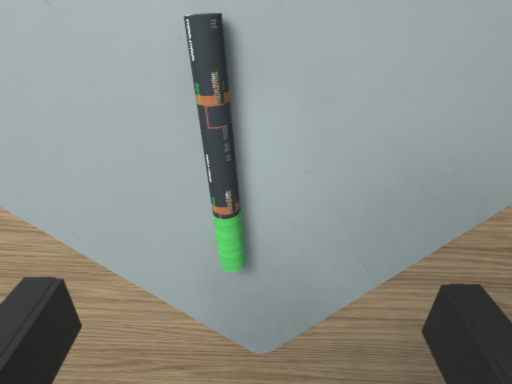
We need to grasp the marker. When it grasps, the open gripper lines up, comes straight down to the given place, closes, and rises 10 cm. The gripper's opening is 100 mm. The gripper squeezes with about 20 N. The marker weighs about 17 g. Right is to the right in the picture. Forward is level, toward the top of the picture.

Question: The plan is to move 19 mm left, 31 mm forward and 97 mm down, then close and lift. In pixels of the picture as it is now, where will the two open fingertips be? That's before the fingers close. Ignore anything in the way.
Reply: [112, 96] and [319, 100]

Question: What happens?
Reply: It's held firmly, and lifts cleanly.

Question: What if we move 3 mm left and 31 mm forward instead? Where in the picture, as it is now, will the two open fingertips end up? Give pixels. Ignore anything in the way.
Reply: [24, 213] and [453, 220]

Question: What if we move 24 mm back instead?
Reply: [95, 353] and [409, 358]
